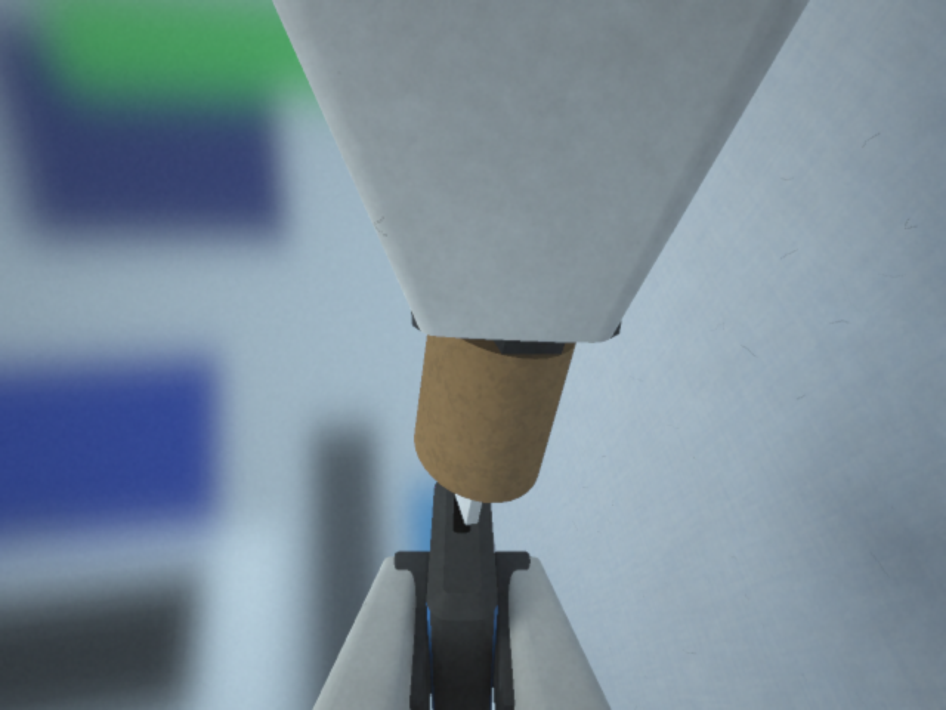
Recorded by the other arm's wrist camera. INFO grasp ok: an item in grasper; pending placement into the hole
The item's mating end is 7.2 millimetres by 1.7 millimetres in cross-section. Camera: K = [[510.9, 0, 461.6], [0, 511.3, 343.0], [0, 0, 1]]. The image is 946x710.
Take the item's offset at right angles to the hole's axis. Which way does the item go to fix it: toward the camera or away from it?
Away from the camera, 7 mm.

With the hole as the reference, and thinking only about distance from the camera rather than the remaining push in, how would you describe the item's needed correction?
Further from the camera

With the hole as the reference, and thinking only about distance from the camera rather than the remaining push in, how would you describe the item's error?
Closer to the camera than the target

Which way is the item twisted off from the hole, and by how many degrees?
Counterclockwise, 15°

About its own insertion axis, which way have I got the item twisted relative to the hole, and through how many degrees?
Counterclockwise, through 15 degrees.

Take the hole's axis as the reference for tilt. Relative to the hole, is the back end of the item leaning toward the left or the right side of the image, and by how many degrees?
Toward the right side, 8 degrees

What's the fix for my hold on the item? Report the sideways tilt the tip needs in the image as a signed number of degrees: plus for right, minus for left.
8°

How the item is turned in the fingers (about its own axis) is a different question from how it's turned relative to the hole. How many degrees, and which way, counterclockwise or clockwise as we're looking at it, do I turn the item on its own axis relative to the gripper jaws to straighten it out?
21 degrees clockwise

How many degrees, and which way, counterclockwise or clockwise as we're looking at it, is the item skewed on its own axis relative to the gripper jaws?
21 degrees counterclockwise

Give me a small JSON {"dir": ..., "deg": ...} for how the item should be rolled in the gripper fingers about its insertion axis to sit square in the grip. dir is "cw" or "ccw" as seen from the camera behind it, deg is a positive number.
{"dir": "cw", "deg": 21}
